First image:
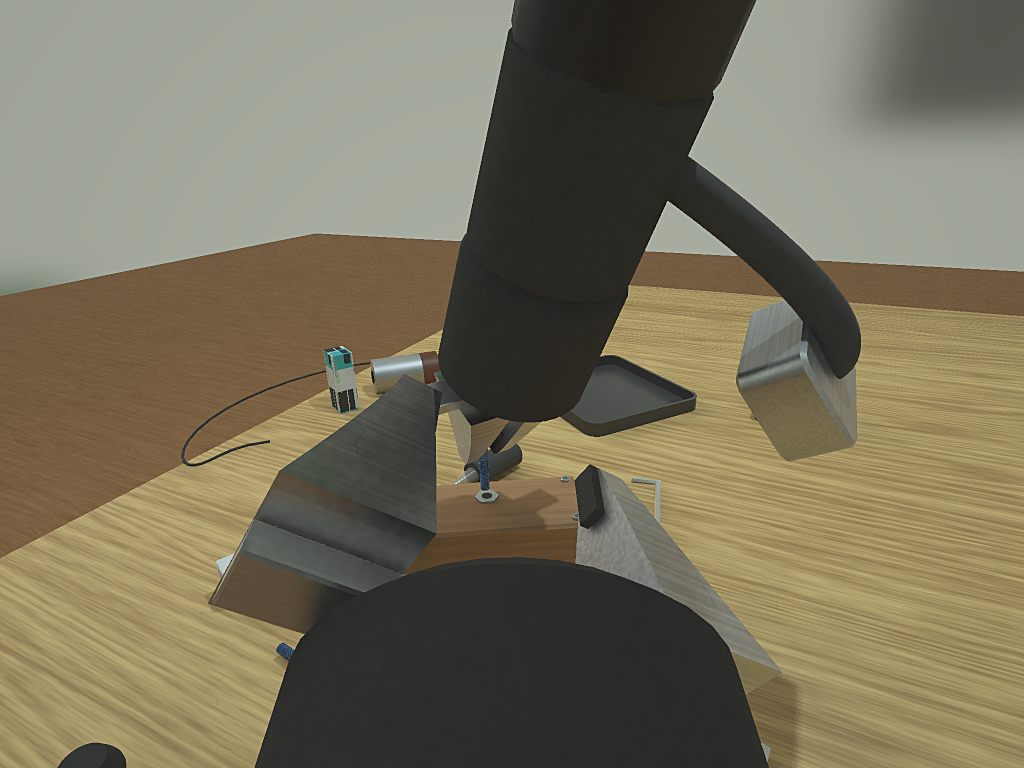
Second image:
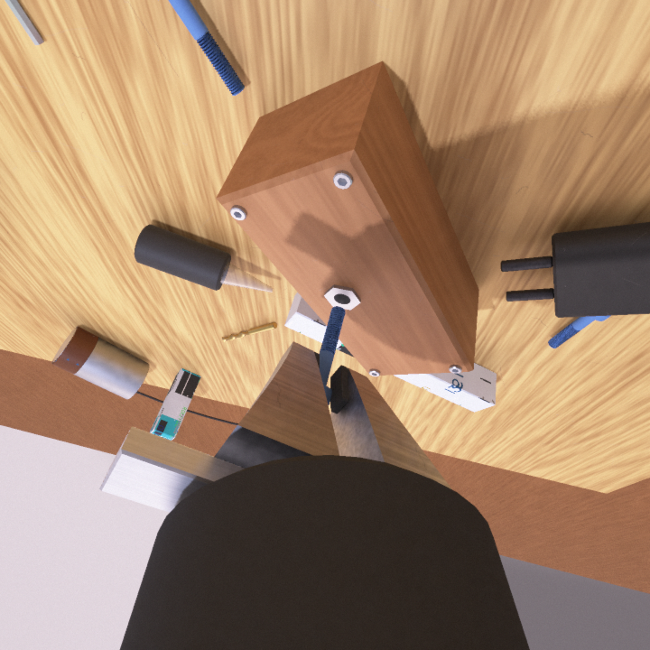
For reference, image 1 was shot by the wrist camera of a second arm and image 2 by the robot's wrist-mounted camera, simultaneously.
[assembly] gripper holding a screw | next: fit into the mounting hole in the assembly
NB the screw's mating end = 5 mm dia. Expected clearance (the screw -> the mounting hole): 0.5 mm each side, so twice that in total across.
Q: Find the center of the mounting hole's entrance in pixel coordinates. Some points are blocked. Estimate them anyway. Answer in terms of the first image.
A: (486,495)
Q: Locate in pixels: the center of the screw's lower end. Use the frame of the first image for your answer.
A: (485,488)
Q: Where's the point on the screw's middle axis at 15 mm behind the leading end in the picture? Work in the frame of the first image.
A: (483,463)
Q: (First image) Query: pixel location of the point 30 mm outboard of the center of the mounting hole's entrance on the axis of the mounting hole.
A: (484,445)
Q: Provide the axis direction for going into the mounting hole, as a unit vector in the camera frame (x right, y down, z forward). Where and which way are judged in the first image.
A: [0.03, 0.92, 0.38]
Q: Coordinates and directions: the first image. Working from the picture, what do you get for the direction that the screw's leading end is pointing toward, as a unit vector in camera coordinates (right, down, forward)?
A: [0.03, 0.92, 0.38]
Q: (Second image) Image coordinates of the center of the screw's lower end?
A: (338,310)
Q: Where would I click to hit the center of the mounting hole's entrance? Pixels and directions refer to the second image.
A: (342,299)
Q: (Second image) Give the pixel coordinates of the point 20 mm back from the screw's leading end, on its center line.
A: (325,360)
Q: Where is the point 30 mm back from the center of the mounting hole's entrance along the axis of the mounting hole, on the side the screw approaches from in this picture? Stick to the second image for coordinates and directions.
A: (321,376)
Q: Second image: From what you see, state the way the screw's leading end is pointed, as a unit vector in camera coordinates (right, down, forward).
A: [0.23, -0.82, 0.52]
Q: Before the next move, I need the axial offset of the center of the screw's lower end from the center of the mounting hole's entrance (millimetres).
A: 4.1 mm
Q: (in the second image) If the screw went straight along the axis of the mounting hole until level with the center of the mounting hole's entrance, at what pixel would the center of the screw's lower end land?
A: (341,300)
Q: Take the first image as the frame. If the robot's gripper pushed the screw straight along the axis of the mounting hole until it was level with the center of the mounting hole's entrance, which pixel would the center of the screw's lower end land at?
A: (485,494)
